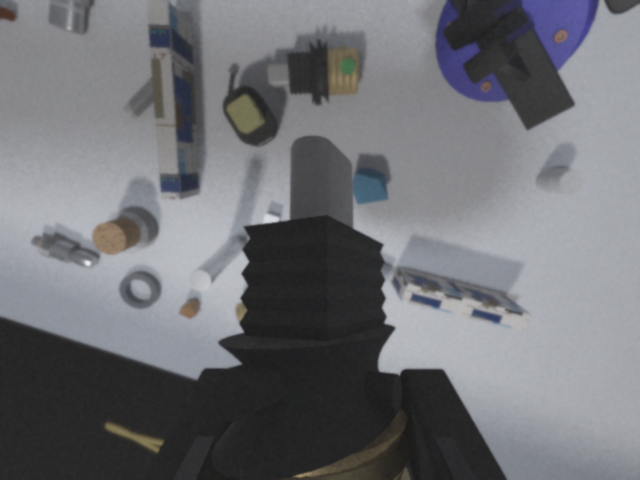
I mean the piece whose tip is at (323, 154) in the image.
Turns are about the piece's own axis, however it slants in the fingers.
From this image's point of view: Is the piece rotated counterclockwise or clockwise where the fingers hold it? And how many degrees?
28° counterclockwise
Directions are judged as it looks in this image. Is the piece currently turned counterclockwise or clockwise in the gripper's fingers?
counterclockwise
